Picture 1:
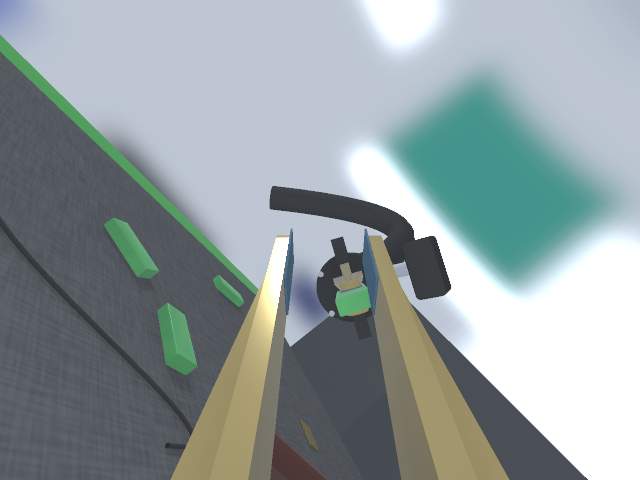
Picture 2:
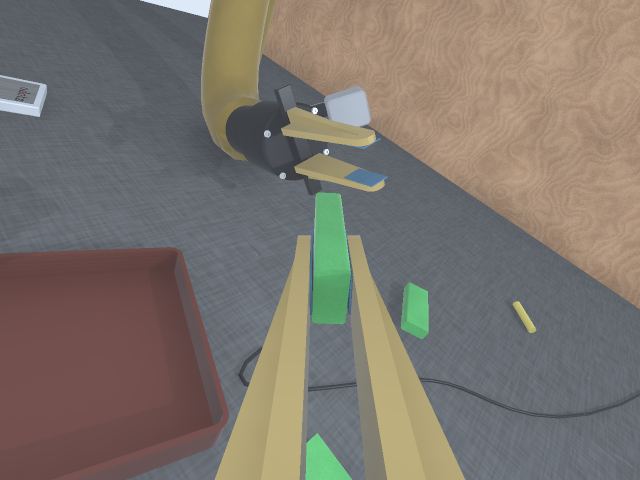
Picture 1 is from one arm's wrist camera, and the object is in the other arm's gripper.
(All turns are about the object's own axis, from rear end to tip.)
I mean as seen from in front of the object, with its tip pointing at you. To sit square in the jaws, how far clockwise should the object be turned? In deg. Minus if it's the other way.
3

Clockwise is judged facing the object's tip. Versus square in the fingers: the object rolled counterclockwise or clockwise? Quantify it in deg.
counterclockwise, 3°

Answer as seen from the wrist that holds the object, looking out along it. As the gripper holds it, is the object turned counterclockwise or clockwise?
clockwise

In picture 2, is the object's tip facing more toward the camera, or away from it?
away
